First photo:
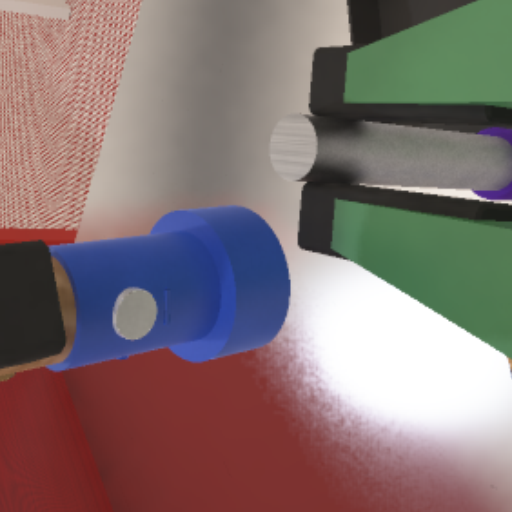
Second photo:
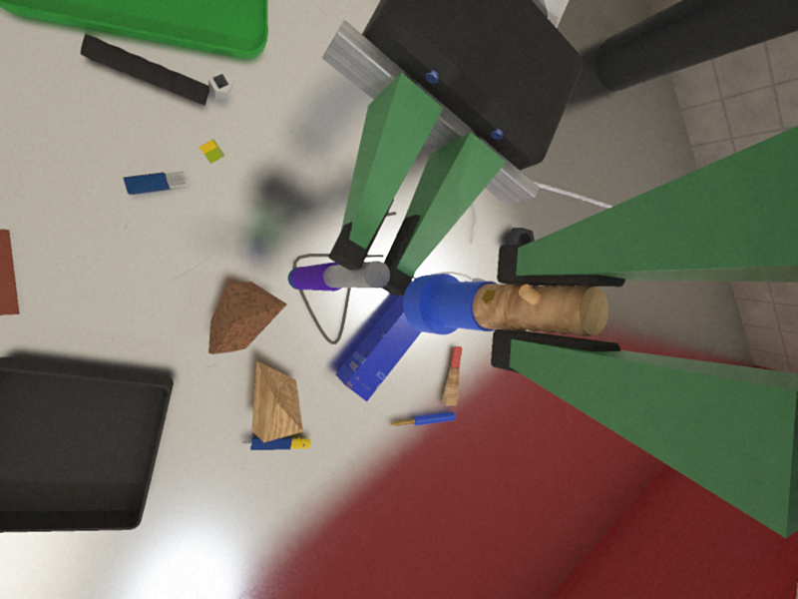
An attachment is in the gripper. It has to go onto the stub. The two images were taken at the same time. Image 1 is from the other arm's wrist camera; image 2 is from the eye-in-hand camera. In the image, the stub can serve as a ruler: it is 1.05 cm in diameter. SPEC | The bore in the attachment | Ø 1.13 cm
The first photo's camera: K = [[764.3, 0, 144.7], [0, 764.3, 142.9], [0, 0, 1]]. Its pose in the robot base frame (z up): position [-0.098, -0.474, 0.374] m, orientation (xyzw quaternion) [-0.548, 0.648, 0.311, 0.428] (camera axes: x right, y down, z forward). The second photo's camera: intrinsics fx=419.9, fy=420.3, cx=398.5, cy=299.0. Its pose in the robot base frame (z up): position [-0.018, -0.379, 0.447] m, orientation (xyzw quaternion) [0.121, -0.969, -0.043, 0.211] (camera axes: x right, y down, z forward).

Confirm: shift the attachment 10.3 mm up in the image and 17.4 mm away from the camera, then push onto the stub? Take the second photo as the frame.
No. That move goes the wrong way. Swing the attachment's rear end 6 deg towards the camera, pivoting on its leading end. Shift the attachment 10.3 mm up in the image and 17.4 mm towards the camera. Then push it straight on.
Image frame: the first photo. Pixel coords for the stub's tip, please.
(292, 147)
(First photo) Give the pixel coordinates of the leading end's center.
(239, 276)
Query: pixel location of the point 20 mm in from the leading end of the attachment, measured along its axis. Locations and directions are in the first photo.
(130, 294)
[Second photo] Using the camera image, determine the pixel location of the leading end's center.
(426, 303)
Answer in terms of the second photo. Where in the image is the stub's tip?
(377, 274)
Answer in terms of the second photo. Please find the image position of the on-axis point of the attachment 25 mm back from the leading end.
(472, 305)
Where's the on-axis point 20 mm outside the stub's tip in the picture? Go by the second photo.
(401, 273)
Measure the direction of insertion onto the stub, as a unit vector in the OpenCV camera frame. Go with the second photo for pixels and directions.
[-0.45, -0.03, 0.89]
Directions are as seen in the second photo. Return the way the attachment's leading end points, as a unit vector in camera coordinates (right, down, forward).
[-0.53, -0.02, 0.85]
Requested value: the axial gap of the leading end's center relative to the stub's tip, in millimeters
7.1
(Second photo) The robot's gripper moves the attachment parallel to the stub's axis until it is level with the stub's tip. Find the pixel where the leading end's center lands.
(417, 302)
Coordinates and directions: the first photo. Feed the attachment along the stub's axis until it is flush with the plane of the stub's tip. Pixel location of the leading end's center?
(274, 274)
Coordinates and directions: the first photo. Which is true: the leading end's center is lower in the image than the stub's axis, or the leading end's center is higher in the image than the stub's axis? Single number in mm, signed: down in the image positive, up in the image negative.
+19.8
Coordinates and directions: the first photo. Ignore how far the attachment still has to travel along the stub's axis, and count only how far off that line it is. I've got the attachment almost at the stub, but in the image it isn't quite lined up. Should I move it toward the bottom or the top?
top
